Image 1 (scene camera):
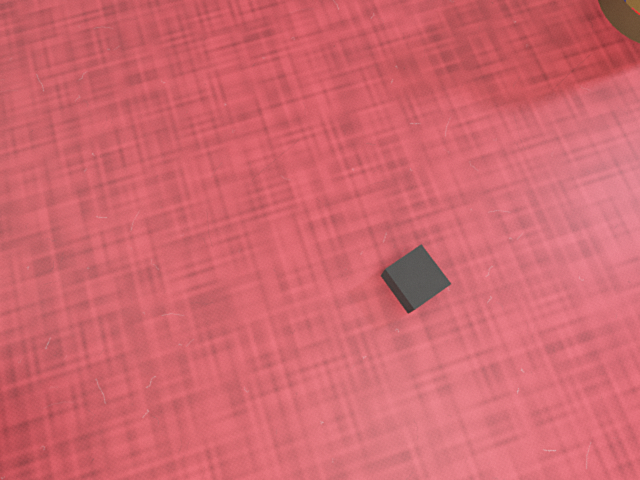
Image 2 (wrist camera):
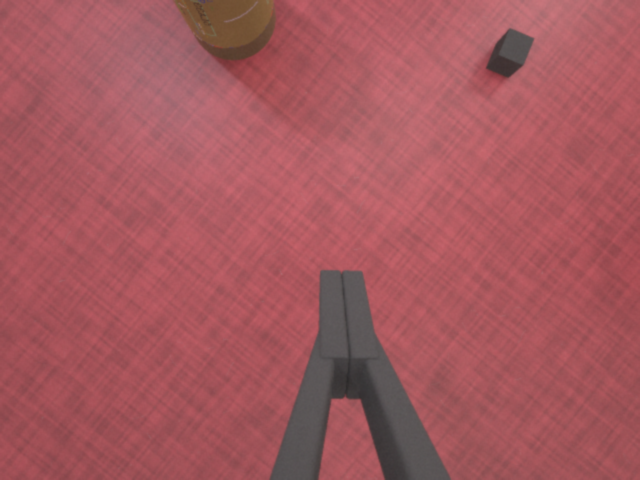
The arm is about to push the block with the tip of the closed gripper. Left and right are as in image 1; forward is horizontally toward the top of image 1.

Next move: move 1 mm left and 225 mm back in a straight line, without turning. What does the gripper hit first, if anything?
Nothing
